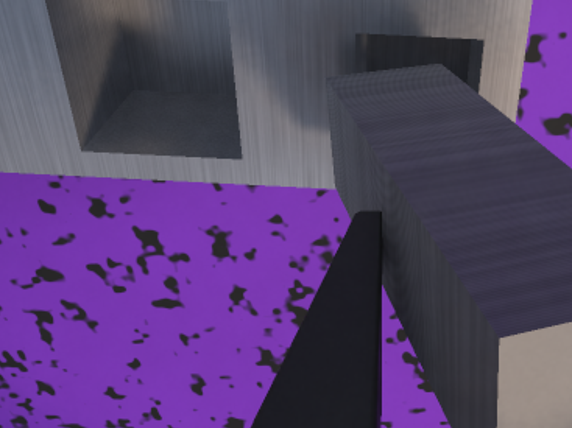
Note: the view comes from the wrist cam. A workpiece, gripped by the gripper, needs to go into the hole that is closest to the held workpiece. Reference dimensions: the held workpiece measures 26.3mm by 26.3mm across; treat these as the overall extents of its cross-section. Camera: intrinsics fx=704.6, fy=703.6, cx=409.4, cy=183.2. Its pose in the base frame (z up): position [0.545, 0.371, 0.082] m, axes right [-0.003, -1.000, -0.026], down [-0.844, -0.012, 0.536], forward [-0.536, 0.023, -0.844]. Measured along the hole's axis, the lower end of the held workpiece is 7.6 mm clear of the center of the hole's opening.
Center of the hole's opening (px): [416, 94]
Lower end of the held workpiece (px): [387, 125]
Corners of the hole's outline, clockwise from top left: [355, 33], [484, 39], [472, 151], [355, 145]
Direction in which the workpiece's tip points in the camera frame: [-0.29, -0.41, 0.86]
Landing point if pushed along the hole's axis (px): [388, 111]

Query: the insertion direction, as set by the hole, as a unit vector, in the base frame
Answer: [0.00, 0.00, -1.00]

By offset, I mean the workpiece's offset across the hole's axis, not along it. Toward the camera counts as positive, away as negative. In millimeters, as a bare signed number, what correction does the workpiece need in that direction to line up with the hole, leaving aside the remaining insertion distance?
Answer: 4.8

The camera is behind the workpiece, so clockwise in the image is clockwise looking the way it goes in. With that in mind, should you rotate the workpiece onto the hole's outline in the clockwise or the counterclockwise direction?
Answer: Rotate it in the clockwise direction.

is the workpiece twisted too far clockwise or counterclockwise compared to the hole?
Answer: counterclockwise

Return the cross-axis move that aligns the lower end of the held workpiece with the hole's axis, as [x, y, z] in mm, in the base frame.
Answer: [4.3, -6.6, 0.0]

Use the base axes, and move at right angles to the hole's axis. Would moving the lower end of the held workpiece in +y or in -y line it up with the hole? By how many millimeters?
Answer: -y, 6.6 mm

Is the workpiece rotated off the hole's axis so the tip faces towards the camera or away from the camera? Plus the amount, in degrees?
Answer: Away, 8°

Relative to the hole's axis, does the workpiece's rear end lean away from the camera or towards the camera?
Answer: Towards

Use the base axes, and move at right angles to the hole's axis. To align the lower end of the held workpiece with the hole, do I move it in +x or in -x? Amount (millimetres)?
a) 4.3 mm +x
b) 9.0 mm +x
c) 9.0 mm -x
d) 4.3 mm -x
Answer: a

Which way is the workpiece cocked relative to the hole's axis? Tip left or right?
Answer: Left

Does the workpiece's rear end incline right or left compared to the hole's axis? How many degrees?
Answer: Right, 18°
